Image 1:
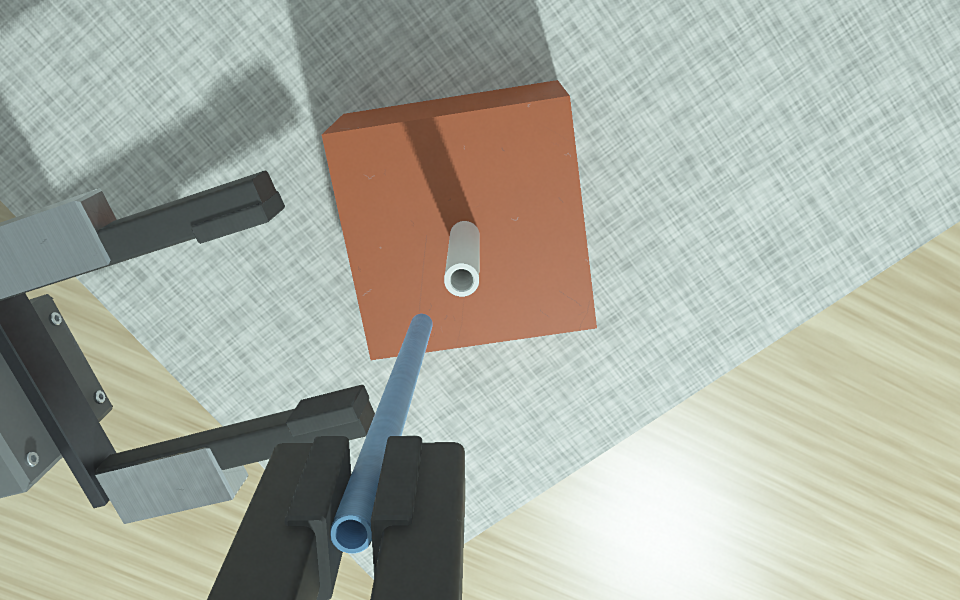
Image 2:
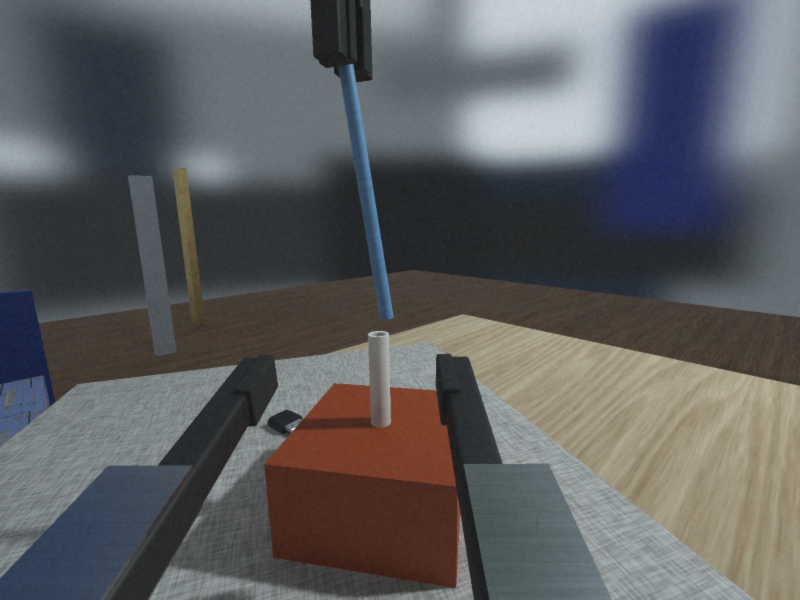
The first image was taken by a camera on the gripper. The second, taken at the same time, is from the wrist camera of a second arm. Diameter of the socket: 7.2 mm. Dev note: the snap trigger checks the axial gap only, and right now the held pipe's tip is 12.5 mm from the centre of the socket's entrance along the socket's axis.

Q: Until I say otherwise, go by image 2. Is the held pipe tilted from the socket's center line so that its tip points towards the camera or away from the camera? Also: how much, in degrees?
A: Towards, 3°
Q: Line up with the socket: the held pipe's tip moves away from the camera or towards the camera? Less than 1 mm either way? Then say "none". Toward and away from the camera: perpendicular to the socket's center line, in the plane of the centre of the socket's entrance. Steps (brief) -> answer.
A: Image 2: tip at (386, 318), socket at (378, 334)
Image 1: tip at (421, 324), socket at (461, 280)
Let g be the gap along the axis, d the offset away from image 2's camera, and s the offset to the right in image 2
s ≈ 4.4 mm
In image 2 it looks 7.5 mm out along the axis: 0.96 g + 0.3 d = 7.5
In image 1 it looks -11.2 mm across the axis (right is positive): 0.89 d + 0.46 s = -11.2
Solving: g = 12.5 mm, d = -14.9 mm
So: Away
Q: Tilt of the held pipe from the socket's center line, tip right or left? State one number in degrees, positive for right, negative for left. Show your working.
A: Tip at (386, 318)
50 mm back along its center line: (369, 213)
If it were straight, that would be at (384, 212)
The difference has a component of 14.6 px left
At about 2.18 px/mm, that's 14.6 / 2.18 = 6.7 mm
Its tail end leans asin(6.7 / 50) = 8° that way, so its tip points right
So: 8
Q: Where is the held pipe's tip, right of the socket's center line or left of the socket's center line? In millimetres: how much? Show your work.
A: Tip at (386, 318), socket at (378, 334)
Gap along the axis ≈ 12.5 mm
Pushed straight in, it lands at (387, 342)
Its miss has a component of 8.7 px right
Scale that way ≈ 1.97 px/mm
Offset = 8.7 / 1.97 = 4.4 mm
So: Right, 4.4 mm
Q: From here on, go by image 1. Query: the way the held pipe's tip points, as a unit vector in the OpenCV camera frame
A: [0.01, -0.21, 0.98]
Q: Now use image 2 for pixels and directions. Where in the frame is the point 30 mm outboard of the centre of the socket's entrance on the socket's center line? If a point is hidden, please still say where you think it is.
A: (376, 277)
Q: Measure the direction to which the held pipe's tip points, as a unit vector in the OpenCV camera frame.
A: [0.15, 0.98, 0.16]
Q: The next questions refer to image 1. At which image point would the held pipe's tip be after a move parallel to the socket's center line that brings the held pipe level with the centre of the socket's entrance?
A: (424, 309)
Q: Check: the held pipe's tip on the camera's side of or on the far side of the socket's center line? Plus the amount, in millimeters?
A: Far side, 11.4 mm
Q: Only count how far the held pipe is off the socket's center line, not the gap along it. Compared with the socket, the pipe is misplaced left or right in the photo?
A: Left
